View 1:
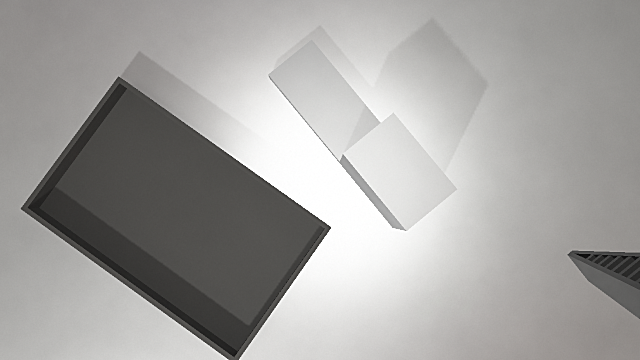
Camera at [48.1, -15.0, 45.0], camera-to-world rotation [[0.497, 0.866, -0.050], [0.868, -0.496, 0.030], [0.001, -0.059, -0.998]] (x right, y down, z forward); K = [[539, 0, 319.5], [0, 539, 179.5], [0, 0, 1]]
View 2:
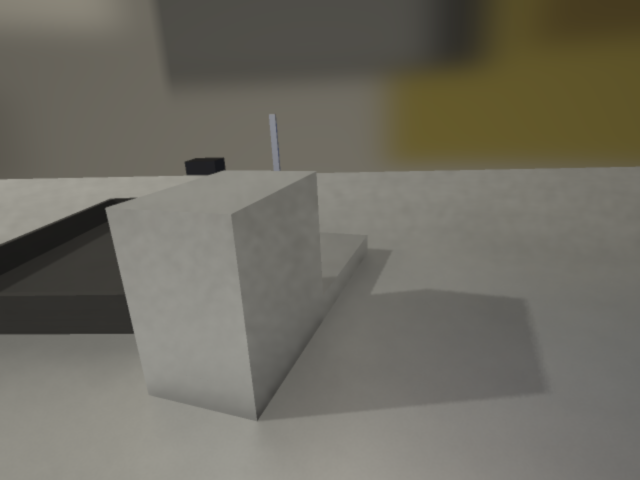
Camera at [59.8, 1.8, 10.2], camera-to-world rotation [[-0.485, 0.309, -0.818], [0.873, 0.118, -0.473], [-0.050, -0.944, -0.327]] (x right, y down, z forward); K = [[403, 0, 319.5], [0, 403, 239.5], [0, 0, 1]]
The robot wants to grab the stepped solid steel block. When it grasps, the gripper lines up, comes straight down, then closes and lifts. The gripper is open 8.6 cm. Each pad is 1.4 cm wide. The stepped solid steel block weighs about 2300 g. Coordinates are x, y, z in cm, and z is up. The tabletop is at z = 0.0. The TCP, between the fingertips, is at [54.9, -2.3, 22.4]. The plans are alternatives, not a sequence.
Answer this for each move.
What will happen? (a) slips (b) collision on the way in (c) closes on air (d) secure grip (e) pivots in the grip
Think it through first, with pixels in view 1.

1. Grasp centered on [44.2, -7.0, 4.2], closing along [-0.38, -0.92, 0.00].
Open fingertips: [328, 122] and [439, 107]
Their height above the table: 4.2 cm
Way in: clear.
The fingers overlap it by 3.1 cm from their tips.
They meet a corner or a slope.
That's too steep for friction to hold.
Answer: a

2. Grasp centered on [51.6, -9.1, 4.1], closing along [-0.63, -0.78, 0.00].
Open fingertips: [353, 203] and [465, 221]
Their height above the table: 4.1 cm
Way in: clear.
The fingers overlap it by 3.2 cm from their tips.
They meet a corner or a slope.
That's too steep for friction to hold.
Answer: a
